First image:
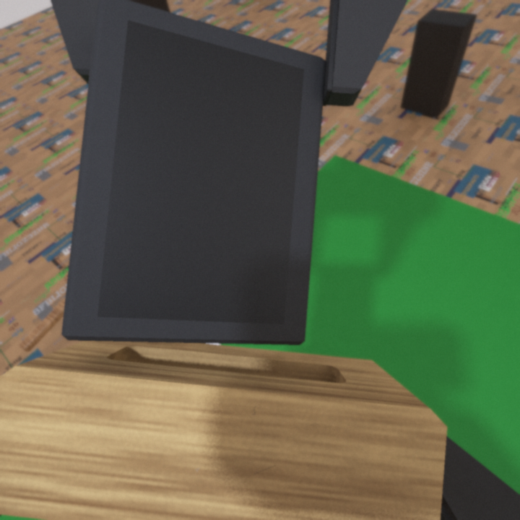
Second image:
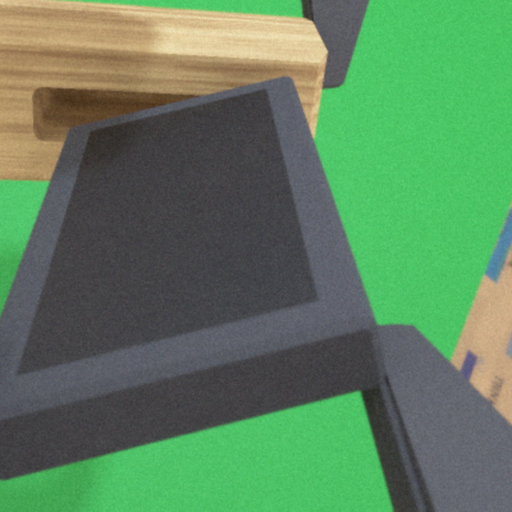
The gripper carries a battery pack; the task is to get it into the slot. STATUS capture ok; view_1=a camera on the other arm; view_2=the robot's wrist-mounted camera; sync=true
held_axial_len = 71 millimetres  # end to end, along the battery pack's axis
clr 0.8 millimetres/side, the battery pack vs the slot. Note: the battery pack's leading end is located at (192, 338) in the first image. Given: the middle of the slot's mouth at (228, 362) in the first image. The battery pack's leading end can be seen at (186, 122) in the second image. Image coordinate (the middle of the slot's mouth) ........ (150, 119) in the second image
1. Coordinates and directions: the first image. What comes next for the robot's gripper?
Roll the battery pack 18° clockwise, as seen from its rear end. Shift the battery pack 9 mm right and 1 mm farther from the camera. Then push it straight in.

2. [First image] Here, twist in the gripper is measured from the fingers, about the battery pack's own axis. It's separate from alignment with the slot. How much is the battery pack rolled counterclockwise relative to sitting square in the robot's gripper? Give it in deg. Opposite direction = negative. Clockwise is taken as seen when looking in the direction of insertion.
+18
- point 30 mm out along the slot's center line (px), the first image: (240, 238)
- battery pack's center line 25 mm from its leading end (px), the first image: (202, 232)
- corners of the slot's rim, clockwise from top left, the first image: (102, 358), (128, 345), (335, 365), (349, 384)
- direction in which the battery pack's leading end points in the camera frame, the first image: [-0.08, 1.00, -0.04]
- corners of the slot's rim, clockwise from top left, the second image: (31, 86), (265, 98), (259, 150), (33, 140)
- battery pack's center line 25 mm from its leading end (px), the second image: (185, 186)
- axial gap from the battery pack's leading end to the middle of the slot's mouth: 6 mm
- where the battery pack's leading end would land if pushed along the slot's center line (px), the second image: (187, 111)
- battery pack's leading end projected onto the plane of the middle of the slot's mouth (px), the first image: (190, 361)

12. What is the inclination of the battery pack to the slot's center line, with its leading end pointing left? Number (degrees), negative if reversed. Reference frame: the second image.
+1

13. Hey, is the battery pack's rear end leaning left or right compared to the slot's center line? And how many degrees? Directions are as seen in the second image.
1° right
